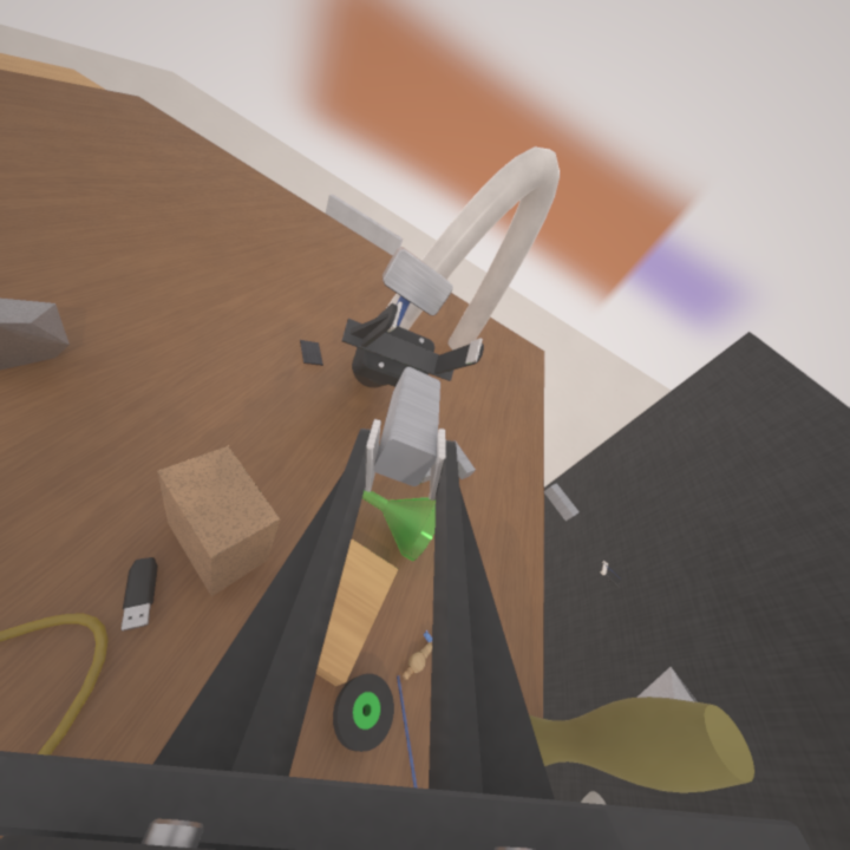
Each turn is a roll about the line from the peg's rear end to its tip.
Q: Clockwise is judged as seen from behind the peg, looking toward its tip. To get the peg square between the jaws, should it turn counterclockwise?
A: yes
